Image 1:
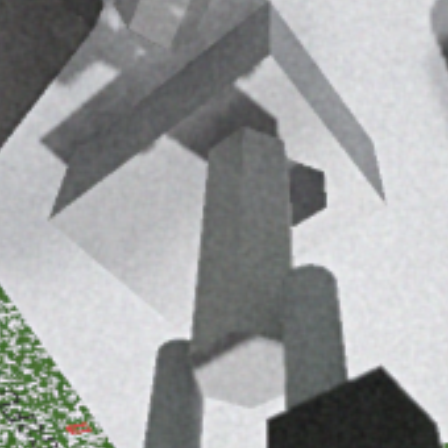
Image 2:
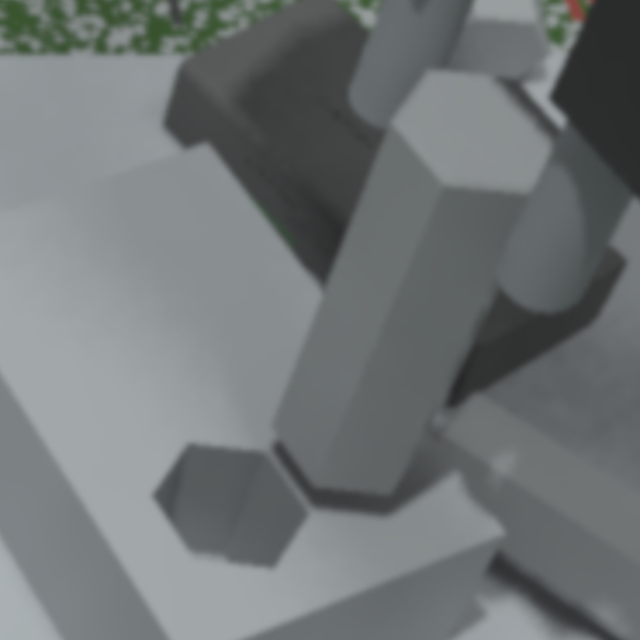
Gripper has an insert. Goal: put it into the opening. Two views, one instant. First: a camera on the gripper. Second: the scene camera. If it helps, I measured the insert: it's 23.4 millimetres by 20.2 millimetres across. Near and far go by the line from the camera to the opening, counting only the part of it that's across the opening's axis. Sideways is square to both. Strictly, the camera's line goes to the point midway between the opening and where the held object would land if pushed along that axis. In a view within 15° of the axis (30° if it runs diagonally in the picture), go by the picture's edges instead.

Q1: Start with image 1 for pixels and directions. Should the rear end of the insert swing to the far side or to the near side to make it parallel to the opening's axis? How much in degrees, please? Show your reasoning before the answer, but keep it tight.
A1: Leading end at (249, 163)
50 mm back along its center line: (247, 285)
If it were straight, that would be at (247, 285)
The difference has a component of 0.0 px to the near side
At about 3.4 px/mm, that's 0.0 / 3.4 = 0.0 mm
Its rear end leans asin(0.0 / 50) = 0° that way
Answer: 0°
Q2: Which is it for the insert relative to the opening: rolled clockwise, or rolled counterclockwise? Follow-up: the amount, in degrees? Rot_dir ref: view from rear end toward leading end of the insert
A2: 0°
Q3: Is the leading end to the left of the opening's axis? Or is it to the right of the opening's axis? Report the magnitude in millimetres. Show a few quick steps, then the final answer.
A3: Leading end at (249, 163), opening at (289, 193)
Gap along the axis ≈ 8.1 mm
Pushed straight in, it lands at (250, 147)
Its miss has a component of 38.9 px left
Scale that way ≈ 3.49 px/mm
Offset = 38.9 / 3.49 = 11.1 mm
Answer: left, 11.1 mm
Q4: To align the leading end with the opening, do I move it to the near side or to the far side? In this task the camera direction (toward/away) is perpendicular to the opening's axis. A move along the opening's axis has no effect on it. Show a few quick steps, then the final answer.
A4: Image 1: leading end at (249, 163), opening at (289, 193)
Image 2: leading end at (345, 437), opening at (230, 504)
Let g be the gap along the axis, d the offset away from image 1's camera, and s the offset to the right in image 1
s ≈ -11.1 mm
In image 1 it looks -8.7 mm out along the axis: 0.56 g + 0.83 d + 0.04 s = -8.7
In image 2 it looks 16.6 mm out along the axis: 0.56 g - 0.2 d - 0.8 s = 16.6
Solving: g = 8.2 mm, d = -15.5 mm
Answer: far side
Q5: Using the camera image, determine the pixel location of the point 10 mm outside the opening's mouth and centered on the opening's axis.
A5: (290, 213)
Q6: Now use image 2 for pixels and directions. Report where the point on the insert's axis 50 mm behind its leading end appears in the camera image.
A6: (430, 245)
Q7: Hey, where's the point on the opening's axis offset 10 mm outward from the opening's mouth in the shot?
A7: (243, 470)
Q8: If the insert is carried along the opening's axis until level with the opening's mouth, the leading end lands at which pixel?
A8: (333, 465)
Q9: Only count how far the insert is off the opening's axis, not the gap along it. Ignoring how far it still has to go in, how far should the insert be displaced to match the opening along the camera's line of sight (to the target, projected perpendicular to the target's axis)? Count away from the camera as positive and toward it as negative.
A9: -14.9 mm
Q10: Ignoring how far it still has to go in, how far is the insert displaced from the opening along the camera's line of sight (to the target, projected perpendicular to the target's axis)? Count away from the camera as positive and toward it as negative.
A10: +14.9 mm
